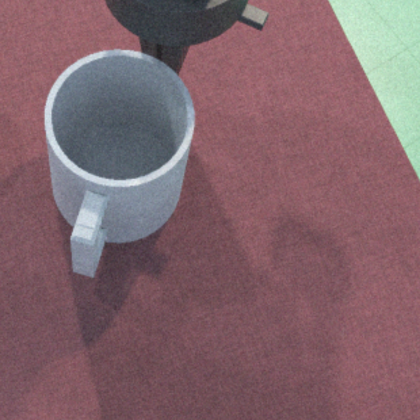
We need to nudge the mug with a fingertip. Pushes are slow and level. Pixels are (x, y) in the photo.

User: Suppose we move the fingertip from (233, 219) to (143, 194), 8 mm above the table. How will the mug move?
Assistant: It slides along with almost no turn.
